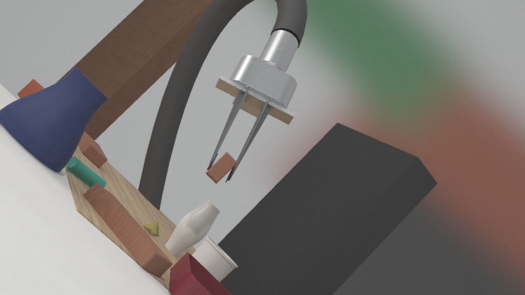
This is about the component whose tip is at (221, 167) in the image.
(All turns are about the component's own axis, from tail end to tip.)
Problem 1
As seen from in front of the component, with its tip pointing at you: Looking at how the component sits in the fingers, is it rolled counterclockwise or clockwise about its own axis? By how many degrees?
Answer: 18 degrees clockwise

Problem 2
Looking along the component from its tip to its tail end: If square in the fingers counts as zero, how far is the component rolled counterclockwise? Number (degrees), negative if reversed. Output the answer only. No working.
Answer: -18

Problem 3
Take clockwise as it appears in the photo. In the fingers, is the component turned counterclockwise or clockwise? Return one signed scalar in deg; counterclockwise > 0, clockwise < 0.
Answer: -18
